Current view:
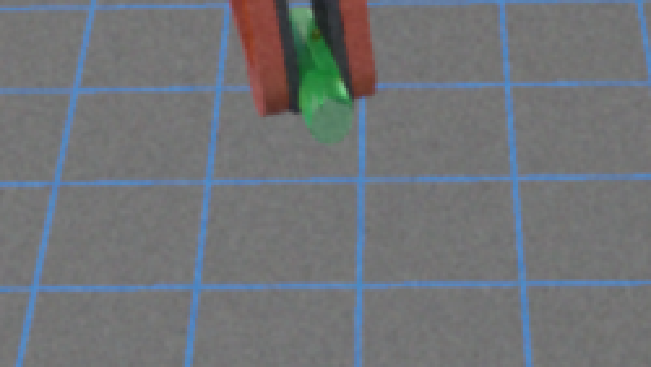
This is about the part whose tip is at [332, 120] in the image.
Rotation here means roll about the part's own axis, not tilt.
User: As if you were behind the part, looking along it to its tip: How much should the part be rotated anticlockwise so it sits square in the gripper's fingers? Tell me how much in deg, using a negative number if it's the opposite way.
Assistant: -14

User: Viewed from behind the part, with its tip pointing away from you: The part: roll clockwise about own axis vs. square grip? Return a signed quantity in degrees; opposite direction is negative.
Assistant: -14
